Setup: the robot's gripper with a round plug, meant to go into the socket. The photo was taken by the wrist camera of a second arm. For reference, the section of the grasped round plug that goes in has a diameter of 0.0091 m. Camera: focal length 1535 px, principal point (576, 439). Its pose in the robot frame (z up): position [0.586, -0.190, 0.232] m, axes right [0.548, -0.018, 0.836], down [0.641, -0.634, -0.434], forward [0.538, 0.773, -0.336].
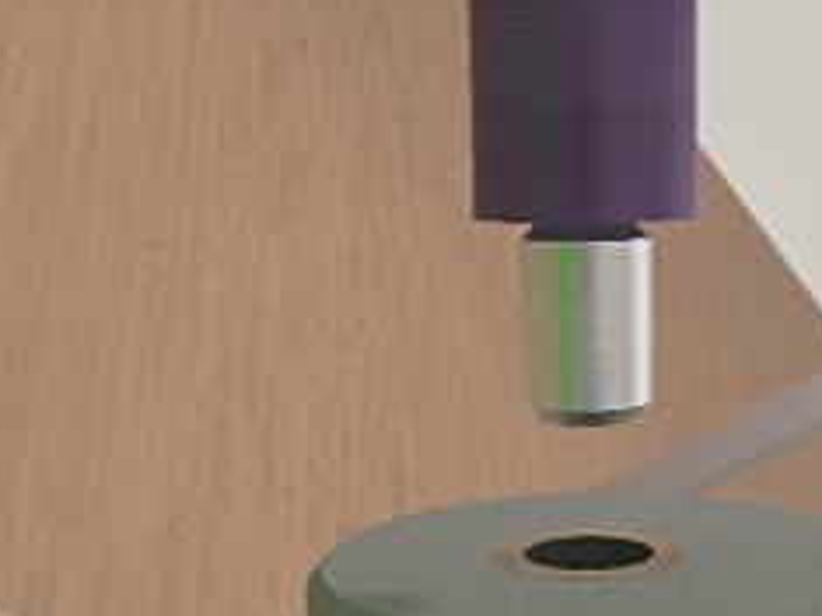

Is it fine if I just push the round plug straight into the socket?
Yes. It's lined up and straight, so slide it straight in.
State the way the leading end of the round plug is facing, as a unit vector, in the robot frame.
[0.74, -0.47, -0.48]
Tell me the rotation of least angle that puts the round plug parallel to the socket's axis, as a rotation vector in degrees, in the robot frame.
[0, 0, 0]
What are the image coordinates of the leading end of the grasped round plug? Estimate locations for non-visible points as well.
(587, 418)
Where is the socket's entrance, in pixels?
(588, 553)
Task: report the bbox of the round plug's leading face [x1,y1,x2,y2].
[542, 411, 632, 427]
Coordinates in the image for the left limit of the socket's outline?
(522, 553)
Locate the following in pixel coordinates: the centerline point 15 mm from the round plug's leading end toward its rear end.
(585, 203)
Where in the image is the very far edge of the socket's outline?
(588, 536)
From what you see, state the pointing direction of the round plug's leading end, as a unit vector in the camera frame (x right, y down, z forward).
[0.01, 0.98, 0.19]
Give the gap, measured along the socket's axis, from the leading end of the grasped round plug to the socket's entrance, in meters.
0.010
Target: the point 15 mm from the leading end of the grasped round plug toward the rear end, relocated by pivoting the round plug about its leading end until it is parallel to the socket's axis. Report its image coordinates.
(585, 203)
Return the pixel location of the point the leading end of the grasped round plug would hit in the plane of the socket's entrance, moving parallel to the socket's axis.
(588, 553)
